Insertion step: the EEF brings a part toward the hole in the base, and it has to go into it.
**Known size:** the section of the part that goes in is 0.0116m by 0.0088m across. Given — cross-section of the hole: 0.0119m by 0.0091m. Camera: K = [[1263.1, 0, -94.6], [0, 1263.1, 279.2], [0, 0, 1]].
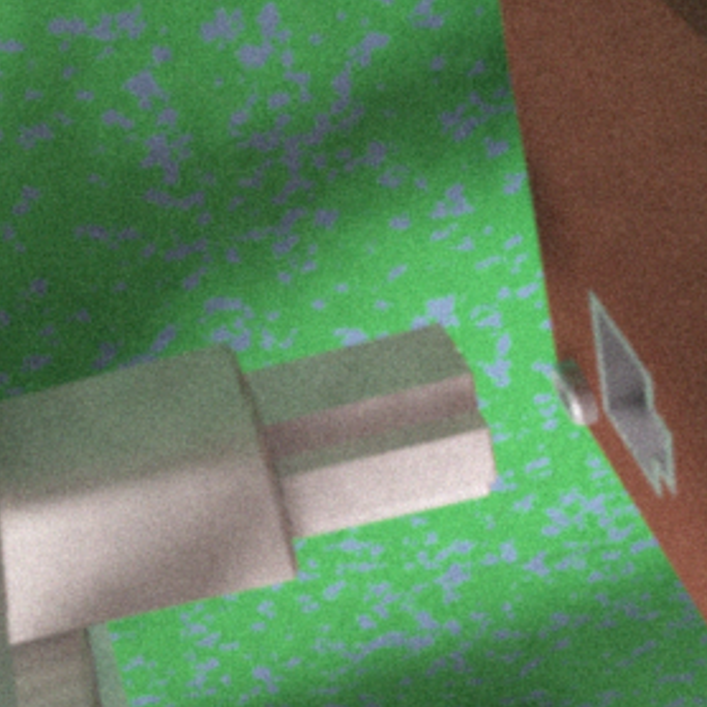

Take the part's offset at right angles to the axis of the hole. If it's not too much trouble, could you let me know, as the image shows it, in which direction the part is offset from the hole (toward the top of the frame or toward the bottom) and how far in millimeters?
Toward the top of the frame, 2.4 mm

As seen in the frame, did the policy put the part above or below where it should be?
Above

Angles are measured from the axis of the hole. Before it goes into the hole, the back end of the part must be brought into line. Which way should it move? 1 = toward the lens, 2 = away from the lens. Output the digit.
2

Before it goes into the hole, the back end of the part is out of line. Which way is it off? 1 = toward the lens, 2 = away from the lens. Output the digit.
1

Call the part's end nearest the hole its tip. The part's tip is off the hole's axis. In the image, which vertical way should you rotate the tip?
Up

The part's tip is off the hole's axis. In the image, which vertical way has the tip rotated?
Down

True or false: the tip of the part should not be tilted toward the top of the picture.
False

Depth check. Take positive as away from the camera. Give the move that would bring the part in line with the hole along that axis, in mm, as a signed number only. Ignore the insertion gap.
-4.0

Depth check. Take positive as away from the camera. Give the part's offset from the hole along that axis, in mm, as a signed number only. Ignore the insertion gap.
+4.0

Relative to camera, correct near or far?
Near
